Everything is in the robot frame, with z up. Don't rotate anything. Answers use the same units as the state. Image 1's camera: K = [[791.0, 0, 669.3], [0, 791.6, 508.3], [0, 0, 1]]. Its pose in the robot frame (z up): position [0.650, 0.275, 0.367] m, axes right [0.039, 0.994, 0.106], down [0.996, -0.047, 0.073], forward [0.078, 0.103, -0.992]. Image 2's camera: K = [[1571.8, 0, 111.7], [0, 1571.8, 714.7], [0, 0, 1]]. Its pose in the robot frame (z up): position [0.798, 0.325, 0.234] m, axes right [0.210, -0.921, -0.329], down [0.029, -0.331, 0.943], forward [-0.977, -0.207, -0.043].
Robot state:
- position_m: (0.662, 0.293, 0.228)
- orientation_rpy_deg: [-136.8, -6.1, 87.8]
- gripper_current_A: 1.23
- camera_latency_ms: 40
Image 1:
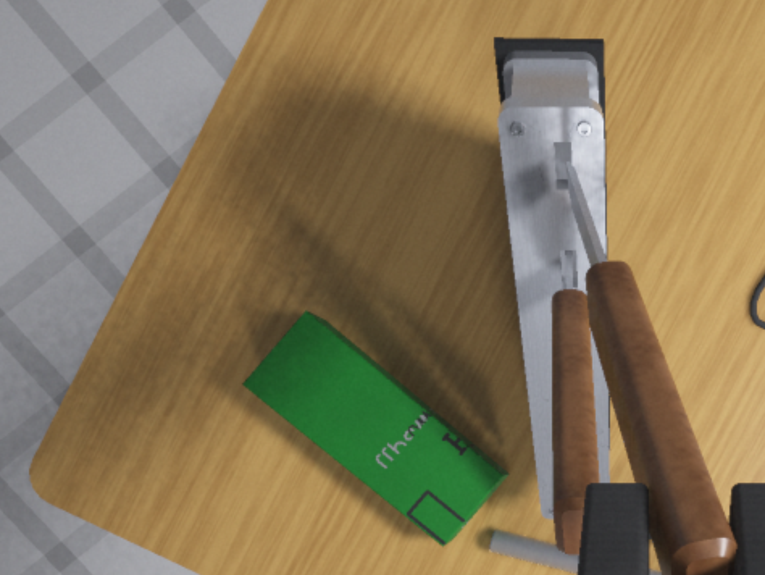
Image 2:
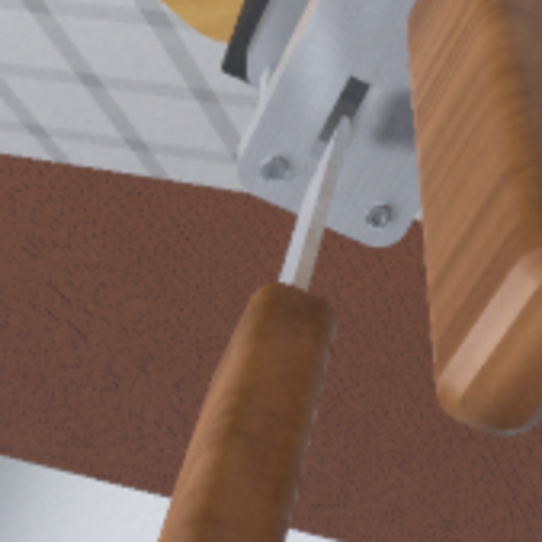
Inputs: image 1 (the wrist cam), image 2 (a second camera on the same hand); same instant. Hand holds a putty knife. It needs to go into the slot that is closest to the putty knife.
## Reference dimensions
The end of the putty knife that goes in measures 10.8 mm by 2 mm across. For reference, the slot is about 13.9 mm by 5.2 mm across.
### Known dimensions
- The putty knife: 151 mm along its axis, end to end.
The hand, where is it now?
(0.662, 0.293, 0.228)

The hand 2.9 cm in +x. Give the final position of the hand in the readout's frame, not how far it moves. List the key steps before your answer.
Now at (0.662, 0.293, 0.228)
Move by (0.029, 0.000, 0.000)
x: 0.662 + 0.029 = 0.691
y: 0.293 + 0.000 = 0.293
z: 0.228 + 0.000 = 0.228
Answer: (0.691, 0.293, 0.228)

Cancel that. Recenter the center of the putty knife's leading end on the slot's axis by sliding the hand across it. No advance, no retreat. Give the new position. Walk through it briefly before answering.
Now at (0.662, 0.293, 0.228)
Move by (0.000, -0.001, 0.000)
x: 0.662 + 0.000 = 0.662
y: 0.293 - 0.001 = 0.292
z: 0.228 + 0.000 = 0.228
Answer: (0.662, 0.292, 0.228)
